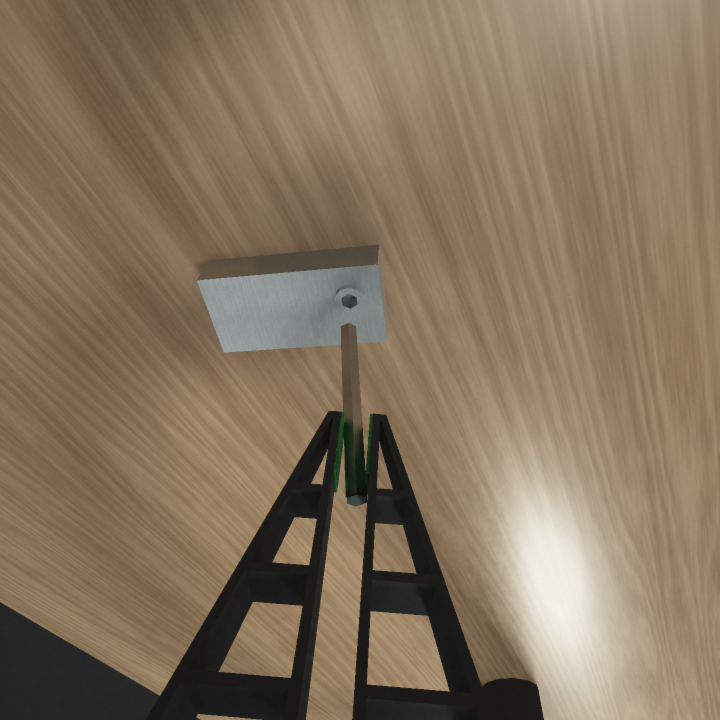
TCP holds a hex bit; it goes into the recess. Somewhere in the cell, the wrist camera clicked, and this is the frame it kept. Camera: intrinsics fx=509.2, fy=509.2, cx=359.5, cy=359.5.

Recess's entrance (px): (349, 301)
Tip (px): (348, 329)
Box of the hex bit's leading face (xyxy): [340, 322, 356, 335]
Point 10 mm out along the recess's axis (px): (347, 316)
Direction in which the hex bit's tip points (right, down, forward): [-0.05, -0.67, 0.74]
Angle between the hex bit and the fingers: 7 degrees
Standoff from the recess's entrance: 18 mm
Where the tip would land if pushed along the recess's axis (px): (352, 301)

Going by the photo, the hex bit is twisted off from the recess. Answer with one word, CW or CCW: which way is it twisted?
CW

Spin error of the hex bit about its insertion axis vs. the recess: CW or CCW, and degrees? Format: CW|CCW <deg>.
CW 9

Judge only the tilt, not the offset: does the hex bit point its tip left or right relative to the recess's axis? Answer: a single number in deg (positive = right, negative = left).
-7

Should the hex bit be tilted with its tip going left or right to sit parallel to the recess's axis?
Right

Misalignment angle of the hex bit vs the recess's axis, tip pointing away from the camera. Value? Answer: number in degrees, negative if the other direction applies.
-3

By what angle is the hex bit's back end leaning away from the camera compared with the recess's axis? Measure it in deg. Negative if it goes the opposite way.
3
